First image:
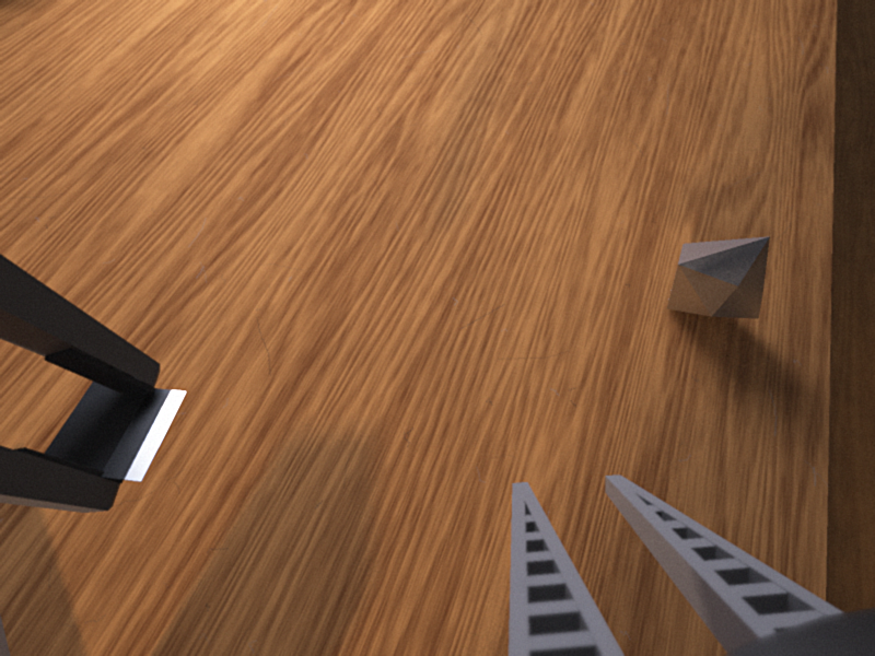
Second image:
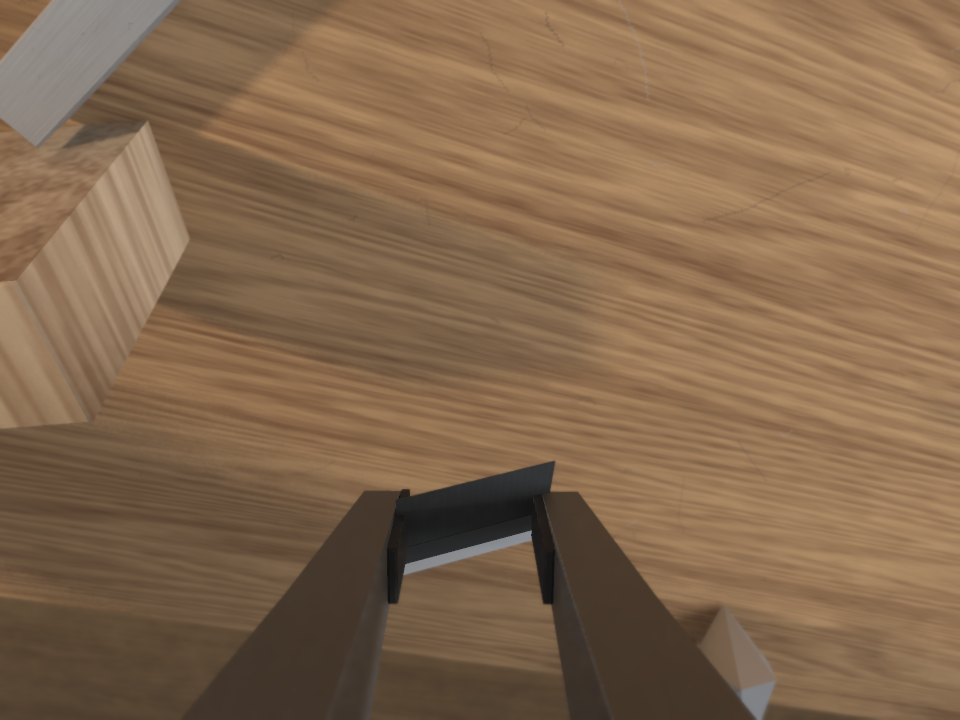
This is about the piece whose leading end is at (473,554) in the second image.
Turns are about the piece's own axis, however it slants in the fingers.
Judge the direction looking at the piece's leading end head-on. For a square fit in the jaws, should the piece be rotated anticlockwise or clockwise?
Anticlockwise

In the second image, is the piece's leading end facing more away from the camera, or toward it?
Away

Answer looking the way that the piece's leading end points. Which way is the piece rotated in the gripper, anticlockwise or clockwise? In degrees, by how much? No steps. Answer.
Anticlockwise, 17°
